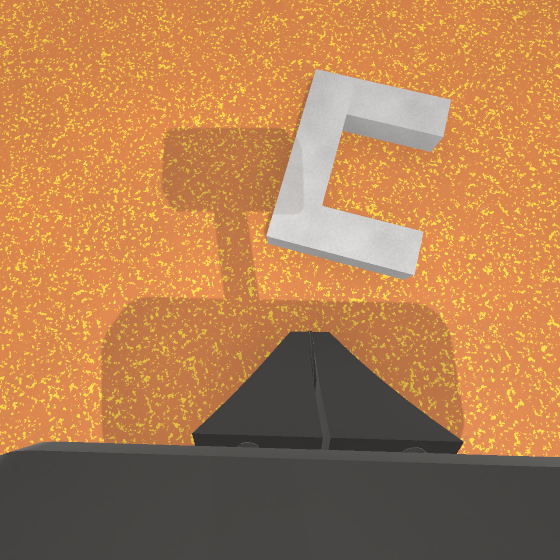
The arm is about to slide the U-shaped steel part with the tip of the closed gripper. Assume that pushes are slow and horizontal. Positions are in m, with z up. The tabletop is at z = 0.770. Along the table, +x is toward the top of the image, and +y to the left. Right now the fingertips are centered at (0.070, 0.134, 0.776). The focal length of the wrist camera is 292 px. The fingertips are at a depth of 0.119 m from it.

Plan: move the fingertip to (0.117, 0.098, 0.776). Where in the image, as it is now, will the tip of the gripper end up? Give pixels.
(391, 225)

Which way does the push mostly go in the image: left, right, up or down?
up

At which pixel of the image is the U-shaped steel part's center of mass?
(346, 169)

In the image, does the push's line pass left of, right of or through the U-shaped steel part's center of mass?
Right of it

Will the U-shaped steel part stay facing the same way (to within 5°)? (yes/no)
no
